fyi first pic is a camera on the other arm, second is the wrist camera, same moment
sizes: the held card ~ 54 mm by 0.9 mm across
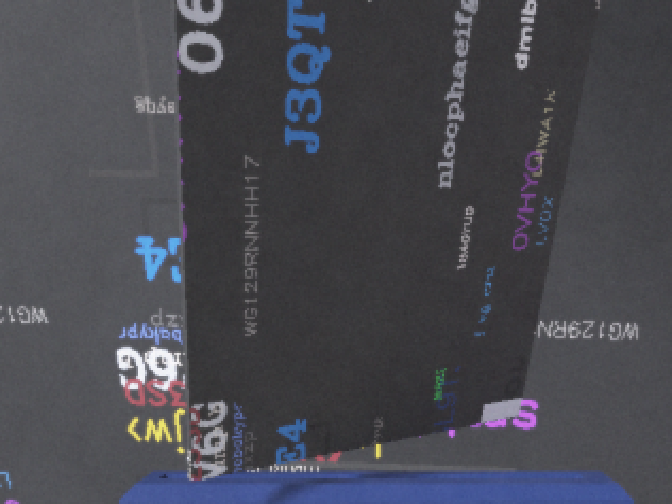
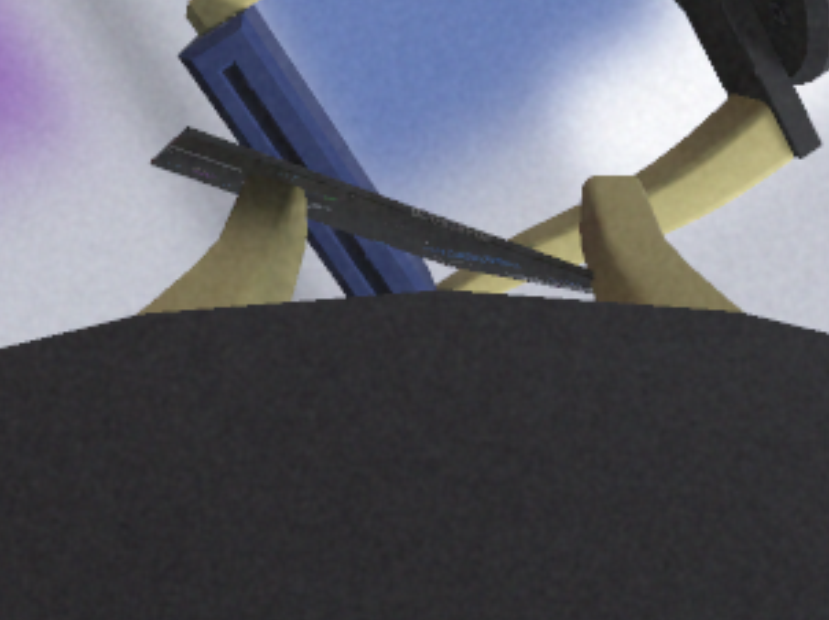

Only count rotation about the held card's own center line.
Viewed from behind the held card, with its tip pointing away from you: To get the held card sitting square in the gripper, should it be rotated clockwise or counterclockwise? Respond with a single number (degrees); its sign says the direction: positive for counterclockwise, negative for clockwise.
+19.0

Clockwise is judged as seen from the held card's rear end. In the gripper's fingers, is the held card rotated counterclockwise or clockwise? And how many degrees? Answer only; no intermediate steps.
19.0° clockwise
